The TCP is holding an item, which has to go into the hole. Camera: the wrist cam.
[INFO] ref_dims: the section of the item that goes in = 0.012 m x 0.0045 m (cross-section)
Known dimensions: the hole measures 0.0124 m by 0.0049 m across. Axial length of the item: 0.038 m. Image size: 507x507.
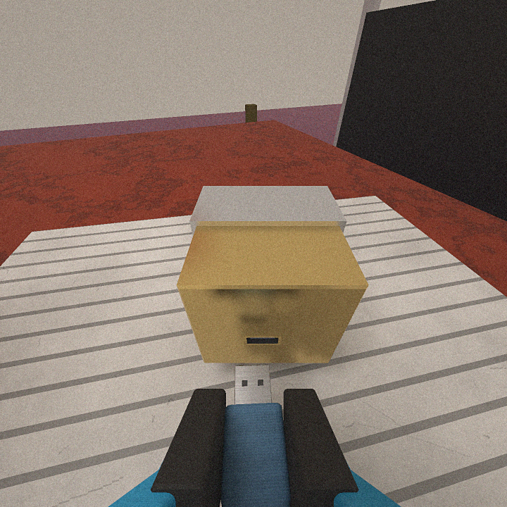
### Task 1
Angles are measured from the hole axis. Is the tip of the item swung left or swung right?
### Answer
It's swung left.

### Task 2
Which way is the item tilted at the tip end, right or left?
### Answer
Left

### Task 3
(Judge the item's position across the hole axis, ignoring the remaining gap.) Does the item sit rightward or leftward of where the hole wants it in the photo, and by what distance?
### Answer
Leftward, 4 mm

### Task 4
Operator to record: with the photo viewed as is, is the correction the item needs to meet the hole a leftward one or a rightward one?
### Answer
Rightward

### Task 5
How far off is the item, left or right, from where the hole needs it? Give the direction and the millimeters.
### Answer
4 mm left

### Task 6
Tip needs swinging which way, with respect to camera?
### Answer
Away from the camera.

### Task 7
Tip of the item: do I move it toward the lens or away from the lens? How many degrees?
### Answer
Away from the lens, 4°
